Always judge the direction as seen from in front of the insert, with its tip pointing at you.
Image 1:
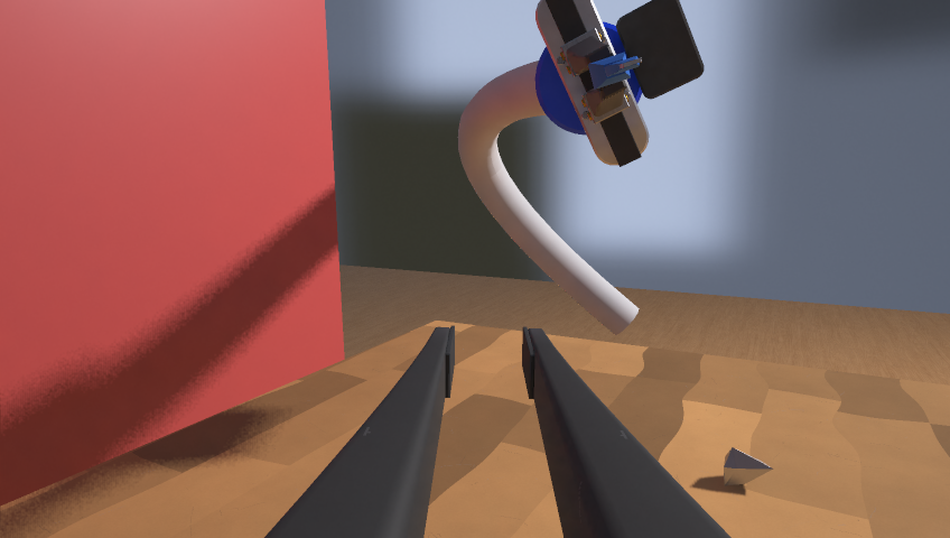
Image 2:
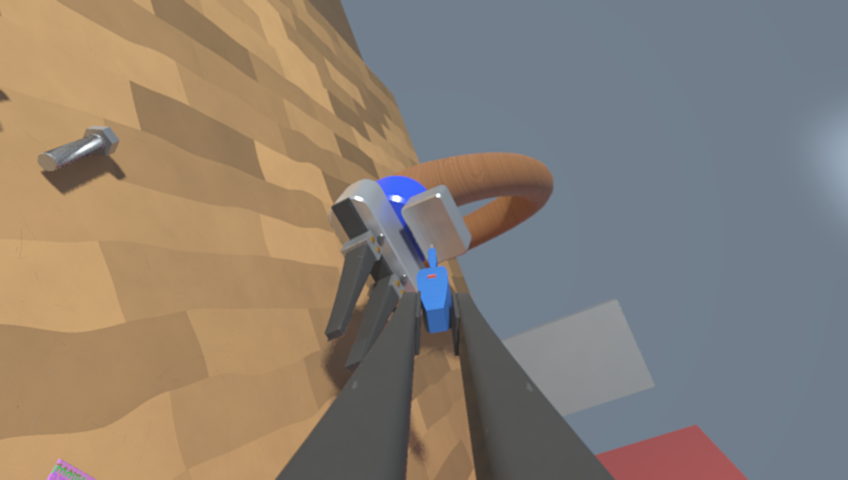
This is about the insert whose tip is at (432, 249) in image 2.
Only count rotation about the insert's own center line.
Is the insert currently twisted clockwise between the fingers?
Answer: yes
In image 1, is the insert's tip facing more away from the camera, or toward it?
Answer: toward
